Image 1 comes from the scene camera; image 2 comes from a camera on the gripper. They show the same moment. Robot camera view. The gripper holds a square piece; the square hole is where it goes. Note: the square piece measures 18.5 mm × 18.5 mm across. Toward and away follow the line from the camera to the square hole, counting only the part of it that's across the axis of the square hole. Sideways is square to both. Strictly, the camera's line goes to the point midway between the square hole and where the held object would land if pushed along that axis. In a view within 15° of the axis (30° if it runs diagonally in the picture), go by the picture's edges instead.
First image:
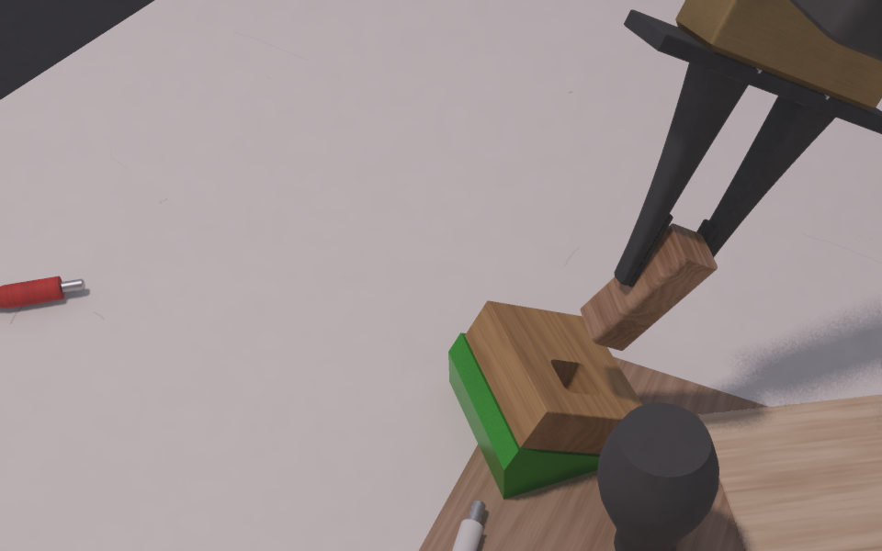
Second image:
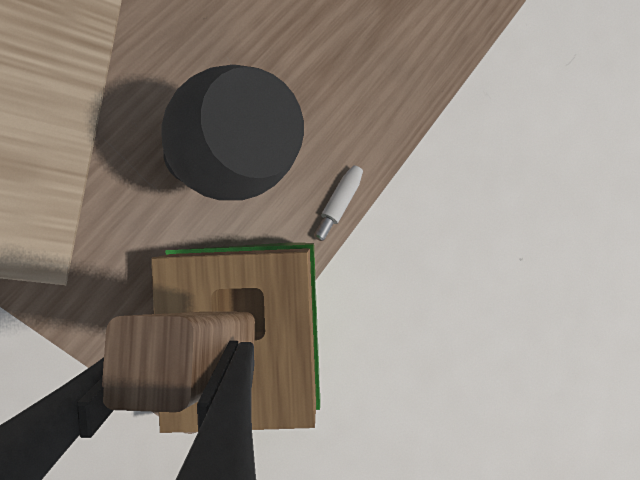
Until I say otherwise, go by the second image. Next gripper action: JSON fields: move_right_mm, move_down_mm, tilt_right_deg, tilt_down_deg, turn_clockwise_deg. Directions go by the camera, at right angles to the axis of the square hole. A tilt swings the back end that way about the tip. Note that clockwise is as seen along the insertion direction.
{"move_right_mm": -0.1, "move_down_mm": -3.9, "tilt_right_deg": 5, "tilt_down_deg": 10, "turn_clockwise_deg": -2}
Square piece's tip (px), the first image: [602, 328]
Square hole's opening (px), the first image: [575, 377]
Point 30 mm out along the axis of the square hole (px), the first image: [614, 323]
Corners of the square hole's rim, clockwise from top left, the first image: [548, 358], [583, 363], [602, 396], [567, 392]
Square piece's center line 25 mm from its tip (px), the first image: [644, 291]
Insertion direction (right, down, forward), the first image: [-0.45, 0.74, 0.50]
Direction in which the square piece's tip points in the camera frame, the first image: [-0.56, 0.61, 0.56]
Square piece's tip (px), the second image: [224, 342]
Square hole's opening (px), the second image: [238, 314]
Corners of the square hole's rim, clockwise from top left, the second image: [210, 289], [263, 287], [265, 339], [213, 341]
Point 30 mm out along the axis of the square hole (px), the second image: [219, 334]
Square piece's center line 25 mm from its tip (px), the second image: [195, 349]
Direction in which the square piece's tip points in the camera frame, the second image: [0.11, 0.14, 0.98]
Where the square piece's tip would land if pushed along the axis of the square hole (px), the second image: [238, 325]
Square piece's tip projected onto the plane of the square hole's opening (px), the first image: [571, 370]
